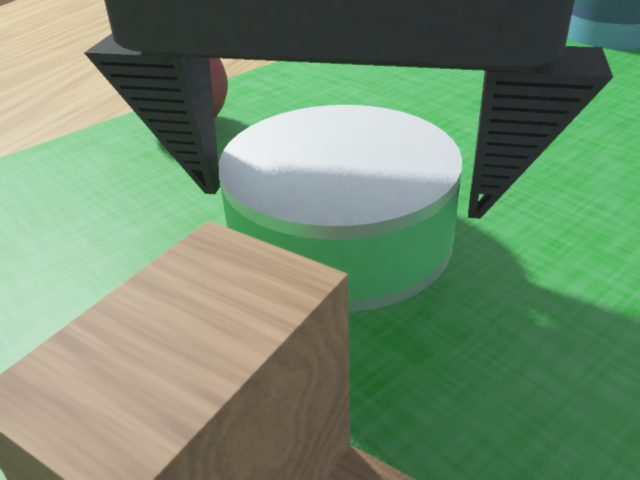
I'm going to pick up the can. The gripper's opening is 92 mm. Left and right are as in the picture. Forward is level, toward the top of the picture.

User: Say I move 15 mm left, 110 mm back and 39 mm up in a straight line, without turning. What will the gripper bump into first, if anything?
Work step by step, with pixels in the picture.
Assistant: Path of the gripper's tip: (337, 201) to (262, 352)
Height above the table: 19 mm to 59 mm
Nothing is in the way.
Answer: Nothing
